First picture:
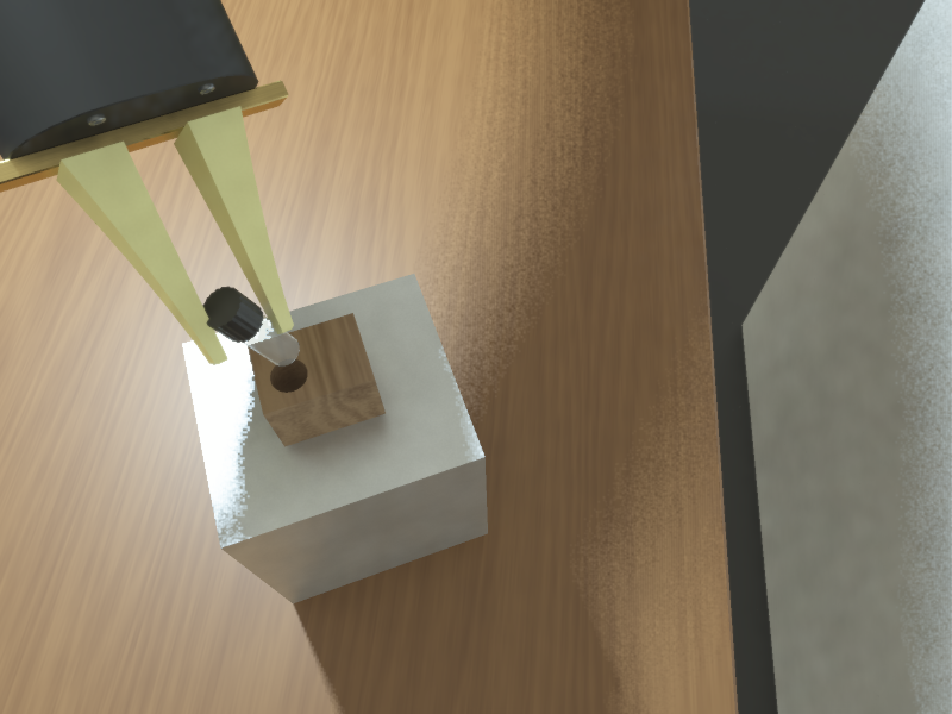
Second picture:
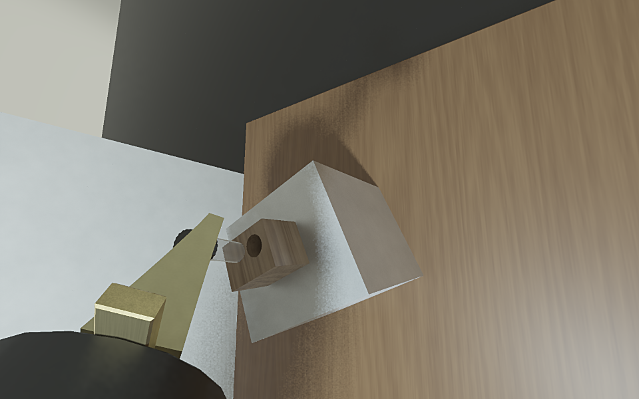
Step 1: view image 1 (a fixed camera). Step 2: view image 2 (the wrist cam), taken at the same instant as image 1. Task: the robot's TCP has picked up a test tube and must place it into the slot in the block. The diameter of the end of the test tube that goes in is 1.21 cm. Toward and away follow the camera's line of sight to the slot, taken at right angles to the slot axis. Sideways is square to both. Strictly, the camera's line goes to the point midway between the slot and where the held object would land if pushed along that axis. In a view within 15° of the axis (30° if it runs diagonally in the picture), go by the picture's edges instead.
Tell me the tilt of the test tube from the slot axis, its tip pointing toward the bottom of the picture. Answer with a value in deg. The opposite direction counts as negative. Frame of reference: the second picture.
6.5
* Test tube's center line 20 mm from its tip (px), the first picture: [255, 330]
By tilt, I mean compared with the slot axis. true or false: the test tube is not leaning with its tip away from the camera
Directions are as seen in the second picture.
false
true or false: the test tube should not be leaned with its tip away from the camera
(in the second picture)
true
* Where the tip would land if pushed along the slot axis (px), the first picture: [294, 366]
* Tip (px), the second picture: [237, 252]
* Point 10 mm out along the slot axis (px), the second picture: [241, 245]
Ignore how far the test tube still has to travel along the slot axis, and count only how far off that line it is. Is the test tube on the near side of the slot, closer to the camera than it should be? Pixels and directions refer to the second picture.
No
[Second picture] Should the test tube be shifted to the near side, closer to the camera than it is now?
Yes
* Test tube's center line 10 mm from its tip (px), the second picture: [226, 250]
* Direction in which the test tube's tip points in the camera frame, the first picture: [0.32, 0.37, 0.87]
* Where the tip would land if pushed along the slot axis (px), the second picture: [252, 252]
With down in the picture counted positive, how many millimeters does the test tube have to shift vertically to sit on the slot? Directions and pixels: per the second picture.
-3.9 mm
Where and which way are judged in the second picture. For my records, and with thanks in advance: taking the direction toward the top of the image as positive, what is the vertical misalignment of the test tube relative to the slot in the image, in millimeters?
-3.9 mm
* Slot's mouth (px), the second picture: [253, 245]
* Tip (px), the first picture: [286, 352]
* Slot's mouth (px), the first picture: [288, 375]
